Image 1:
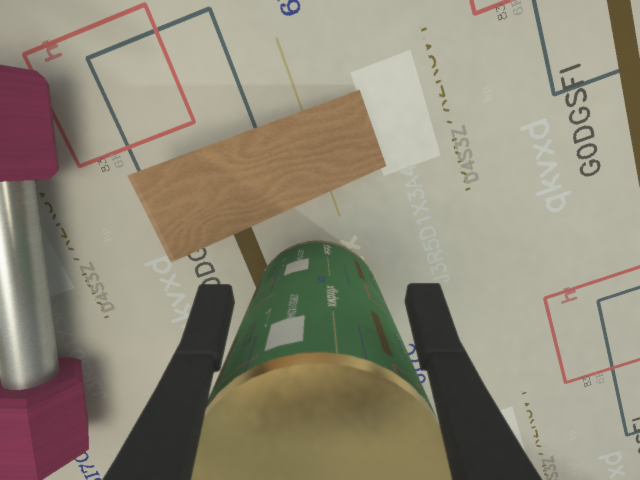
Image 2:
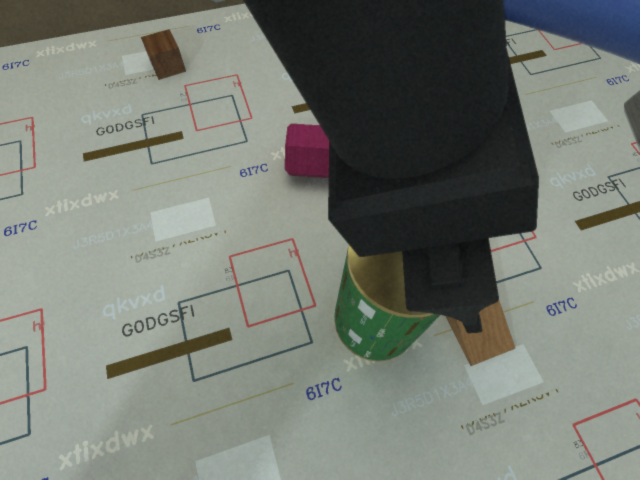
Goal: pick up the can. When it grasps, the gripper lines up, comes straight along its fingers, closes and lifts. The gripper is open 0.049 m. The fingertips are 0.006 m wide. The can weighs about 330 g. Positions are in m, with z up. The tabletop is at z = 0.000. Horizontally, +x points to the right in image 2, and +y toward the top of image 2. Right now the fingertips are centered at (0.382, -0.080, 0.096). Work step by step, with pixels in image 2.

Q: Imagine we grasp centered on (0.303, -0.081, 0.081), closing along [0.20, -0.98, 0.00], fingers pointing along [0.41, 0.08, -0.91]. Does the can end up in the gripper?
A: Open fingertips: (324, 251) and (341, 324)
Their height above the table: 0.081 m
Way in: clear.
Between the pads: nothing. They close 0.004 m to the side of it.
Answer: No.
